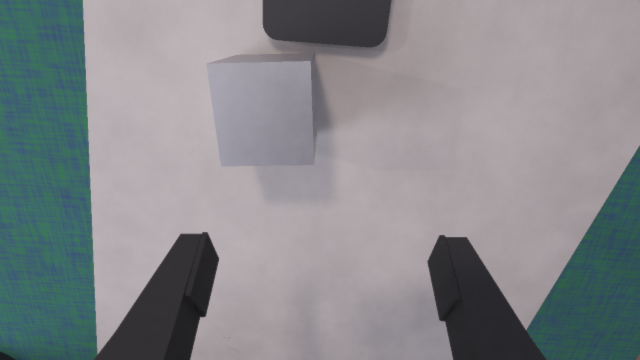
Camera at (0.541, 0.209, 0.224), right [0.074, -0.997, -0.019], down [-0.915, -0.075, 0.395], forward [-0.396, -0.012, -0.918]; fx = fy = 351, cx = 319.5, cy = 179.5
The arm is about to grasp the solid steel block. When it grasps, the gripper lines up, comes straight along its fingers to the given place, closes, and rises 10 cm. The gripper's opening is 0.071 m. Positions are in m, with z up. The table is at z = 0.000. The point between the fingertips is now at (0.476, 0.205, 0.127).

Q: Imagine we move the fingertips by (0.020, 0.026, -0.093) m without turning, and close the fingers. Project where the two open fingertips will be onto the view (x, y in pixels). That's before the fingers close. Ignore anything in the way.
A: (215, 115) and (345, 116)

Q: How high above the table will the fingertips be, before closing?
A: 0.035 m

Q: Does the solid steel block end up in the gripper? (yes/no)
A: yes
